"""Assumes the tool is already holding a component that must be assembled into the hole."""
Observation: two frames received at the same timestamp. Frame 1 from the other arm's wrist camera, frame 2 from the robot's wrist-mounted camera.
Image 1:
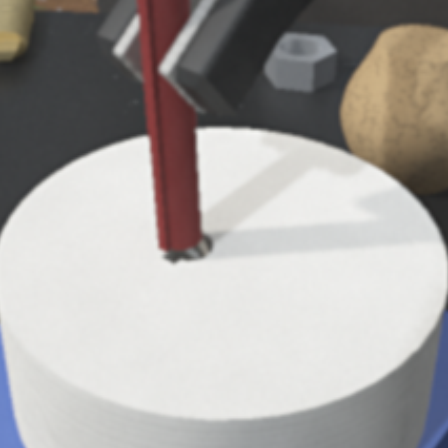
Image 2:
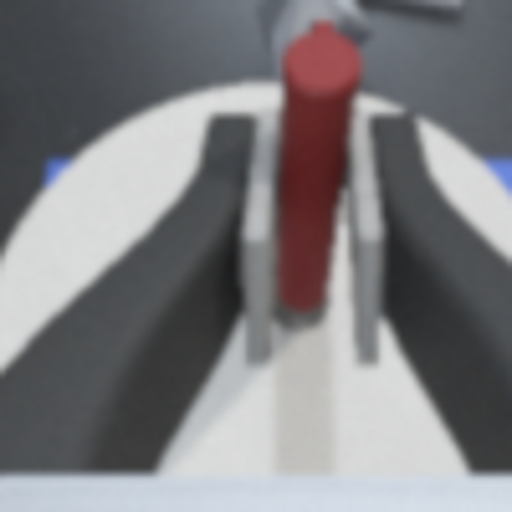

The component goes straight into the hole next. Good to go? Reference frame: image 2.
No. Swing the component's top 2° left, pivoting on its bottom. Shift the component 0.7 mm left and 1.5 mm towards the camera. Then slide it straight in.
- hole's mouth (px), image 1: (189, 245)
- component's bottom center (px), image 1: (181, 239)
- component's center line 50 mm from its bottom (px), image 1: (165, 3)
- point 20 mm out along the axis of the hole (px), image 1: (187, 160)
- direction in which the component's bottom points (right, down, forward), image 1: [0.04, 0.89, 0.45]
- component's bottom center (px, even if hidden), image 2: (302, 287)
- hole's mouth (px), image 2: (298, 300)
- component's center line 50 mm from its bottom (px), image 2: (316, 124)
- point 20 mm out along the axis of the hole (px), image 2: (297, 249)
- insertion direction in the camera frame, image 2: [0.00, 0.52, 0.85]
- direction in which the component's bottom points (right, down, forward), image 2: [-0.04, 0.53, 0.85]
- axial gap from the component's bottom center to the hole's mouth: 2.0 mm
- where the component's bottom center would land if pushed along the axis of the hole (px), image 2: (302, 291)
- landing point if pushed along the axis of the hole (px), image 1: (181, 247)

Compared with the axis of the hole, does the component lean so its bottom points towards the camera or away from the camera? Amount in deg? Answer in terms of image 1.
towards, 1°
